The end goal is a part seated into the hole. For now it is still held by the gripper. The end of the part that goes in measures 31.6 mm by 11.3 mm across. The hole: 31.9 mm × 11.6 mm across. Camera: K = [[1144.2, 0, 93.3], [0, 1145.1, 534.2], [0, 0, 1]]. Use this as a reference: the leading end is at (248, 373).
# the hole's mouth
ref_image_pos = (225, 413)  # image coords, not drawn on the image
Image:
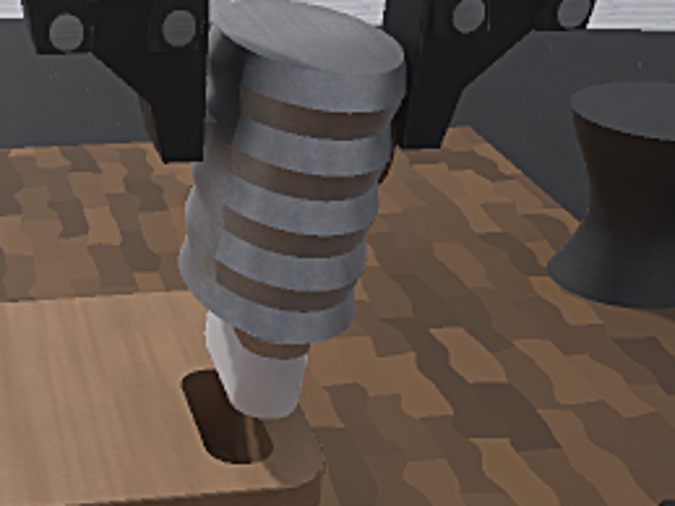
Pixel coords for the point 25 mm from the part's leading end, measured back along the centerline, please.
(272, 236)
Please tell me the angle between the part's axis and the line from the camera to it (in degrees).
62
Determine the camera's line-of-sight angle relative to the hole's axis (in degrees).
59
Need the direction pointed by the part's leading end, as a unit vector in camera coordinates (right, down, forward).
[-0.07, 0.79, 0.61]
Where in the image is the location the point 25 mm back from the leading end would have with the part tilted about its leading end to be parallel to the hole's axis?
(259, 236)
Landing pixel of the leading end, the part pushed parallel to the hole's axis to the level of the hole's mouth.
(245, 404)
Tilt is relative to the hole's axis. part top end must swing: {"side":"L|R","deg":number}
{"side":"L","deg":5}
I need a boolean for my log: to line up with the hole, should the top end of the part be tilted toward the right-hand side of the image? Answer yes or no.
no
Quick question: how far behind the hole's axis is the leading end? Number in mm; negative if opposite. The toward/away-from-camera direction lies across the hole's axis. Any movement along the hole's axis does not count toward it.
4
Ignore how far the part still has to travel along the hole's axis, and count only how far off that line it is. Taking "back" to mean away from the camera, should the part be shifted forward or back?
forward
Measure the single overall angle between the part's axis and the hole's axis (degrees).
5
